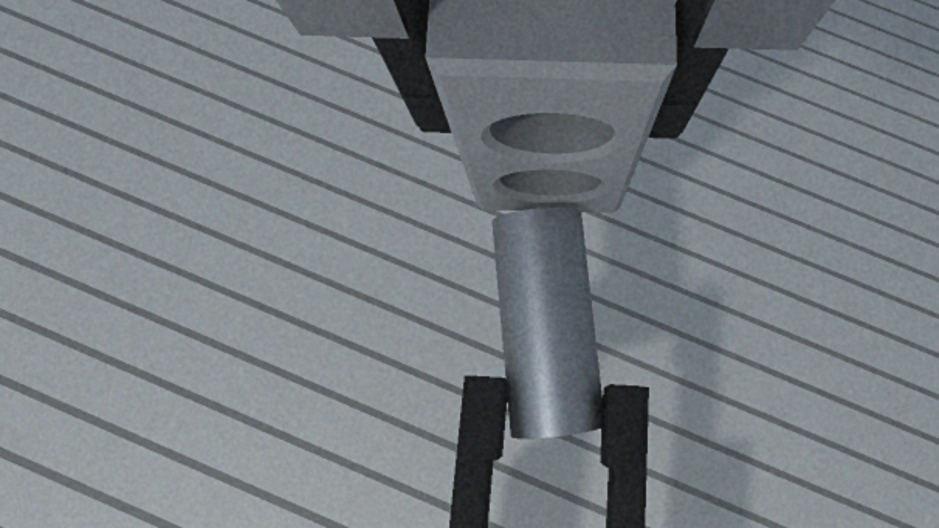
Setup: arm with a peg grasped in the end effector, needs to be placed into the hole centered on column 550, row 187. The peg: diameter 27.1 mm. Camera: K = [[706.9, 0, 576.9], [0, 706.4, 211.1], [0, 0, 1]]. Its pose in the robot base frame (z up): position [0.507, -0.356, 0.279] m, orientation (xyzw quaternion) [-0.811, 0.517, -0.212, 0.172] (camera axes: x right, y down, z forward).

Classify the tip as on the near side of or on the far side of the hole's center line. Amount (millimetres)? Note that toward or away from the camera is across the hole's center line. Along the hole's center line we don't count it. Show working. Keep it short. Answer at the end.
Tip at (536, 217), hole at (550, 187)
Gap along the axis ≈ 4.0 mm
Pushed straight in, it lands at (537, 204)
Its miss has a component of 17.3 px to the far side
Scale that way ≈ 0.95 px/mm
Offset = 17.3 / 0.95 = 18.2 mm
Final answer: 18.2 mm to the far side

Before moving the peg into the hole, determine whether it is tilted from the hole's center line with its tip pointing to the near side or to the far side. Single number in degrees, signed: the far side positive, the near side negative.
-4

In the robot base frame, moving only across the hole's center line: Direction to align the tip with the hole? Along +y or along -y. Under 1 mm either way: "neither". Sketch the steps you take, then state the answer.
Move right ≈ 3.7 mm, along [0.38, -0.92, 0.11]
Move to the far side ≈ -18.2 mm, along [0.29, 0.00, -0.96]
y: 3.7 × -0.92 + -18.2 × 0.0 = -3.4 mm
Final answer: -y

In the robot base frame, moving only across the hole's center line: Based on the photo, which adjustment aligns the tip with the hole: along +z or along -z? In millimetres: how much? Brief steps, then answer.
Move right ≈ 3.7 mm, along [0.38, -0.92, 0.11]
Move to the far side ≈ -18.2 mm, along [0.29, 0.00, -0.96]
z: 3.7 × 0.11 + -18.2 × -0.96 = 17.9 mm
Final answer: 17.9 mm +z

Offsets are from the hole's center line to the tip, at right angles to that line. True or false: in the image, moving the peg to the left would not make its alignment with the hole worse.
False

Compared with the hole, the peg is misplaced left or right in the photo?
Left

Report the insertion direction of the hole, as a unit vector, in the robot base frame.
[0.88, 0.40, 0.27]

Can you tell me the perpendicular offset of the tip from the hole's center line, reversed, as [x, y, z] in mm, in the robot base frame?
[-3.8, -3.4, 17.8]

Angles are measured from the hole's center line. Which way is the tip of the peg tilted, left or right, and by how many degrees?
Left, 7 degrees

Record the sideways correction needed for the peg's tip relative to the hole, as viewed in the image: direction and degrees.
Right, 7°
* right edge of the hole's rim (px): (601, 188)
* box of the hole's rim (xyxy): [499, 171, 601, 201]
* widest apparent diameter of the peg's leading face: 90 px
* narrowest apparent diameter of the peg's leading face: 17 px
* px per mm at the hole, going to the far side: 1.0
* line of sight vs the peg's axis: 79°
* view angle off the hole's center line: 73°
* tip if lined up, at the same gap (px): (550, 201)
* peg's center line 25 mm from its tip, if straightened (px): (534, 300)
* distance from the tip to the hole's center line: 18.6 mm
